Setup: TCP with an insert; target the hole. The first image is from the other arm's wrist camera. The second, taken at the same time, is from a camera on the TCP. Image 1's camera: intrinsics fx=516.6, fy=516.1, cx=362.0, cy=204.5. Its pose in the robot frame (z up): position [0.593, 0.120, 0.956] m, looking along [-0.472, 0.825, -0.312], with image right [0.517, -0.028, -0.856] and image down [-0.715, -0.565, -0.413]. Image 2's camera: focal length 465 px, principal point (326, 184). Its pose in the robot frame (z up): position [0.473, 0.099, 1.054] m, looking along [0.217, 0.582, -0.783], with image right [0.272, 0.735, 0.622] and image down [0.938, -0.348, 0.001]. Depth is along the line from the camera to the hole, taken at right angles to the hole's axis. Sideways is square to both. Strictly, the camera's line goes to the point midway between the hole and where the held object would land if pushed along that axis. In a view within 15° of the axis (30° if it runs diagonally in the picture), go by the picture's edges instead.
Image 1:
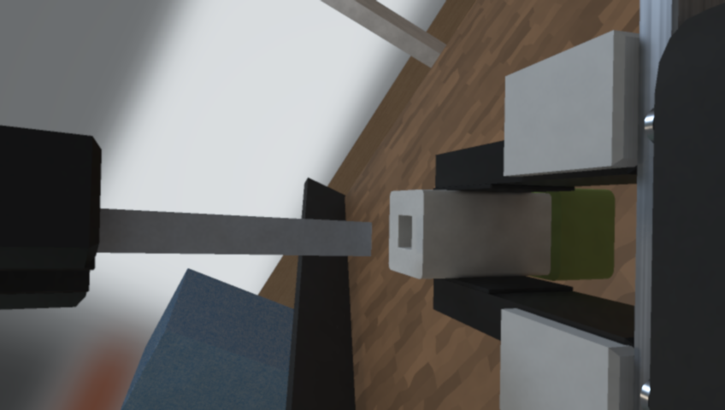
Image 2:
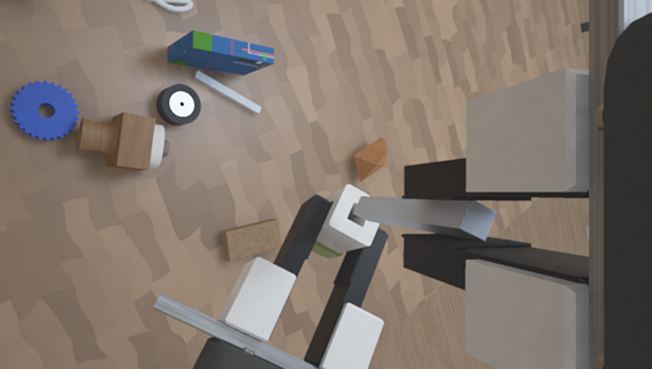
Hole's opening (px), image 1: (404, 232)
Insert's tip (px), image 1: (363, 239)
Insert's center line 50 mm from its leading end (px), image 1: (139, 231)
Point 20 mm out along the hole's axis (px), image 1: (326, 232)
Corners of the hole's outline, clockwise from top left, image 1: (398, 215), (412, 216), (411, 250), (398, 247)
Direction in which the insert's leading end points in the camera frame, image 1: [0.85, 0.06, 0.52]
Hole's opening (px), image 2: (358, 214)
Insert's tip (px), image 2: (364, 208)
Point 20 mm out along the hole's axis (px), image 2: (377, 206)
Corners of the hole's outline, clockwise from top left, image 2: (354, 202), (369, 211), (362, 227), (346, 218)
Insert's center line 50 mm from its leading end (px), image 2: (420, 214)
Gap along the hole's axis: 10.9 mm
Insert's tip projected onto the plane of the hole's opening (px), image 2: (355, 213)
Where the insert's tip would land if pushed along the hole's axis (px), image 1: (405, 238)
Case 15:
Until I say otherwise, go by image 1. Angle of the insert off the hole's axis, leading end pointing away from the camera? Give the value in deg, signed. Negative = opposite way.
12.4
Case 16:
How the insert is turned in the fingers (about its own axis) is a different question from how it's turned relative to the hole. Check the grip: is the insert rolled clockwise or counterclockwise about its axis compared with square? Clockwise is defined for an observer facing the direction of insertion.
Clockwise
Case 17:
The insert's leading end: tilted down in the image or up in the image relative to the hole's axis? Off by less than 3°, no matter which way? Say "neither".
neither
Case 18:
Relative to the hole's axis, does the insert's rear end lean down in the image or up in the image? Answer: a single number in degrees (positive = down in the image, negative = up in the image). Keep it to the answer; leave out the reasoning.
-1.8
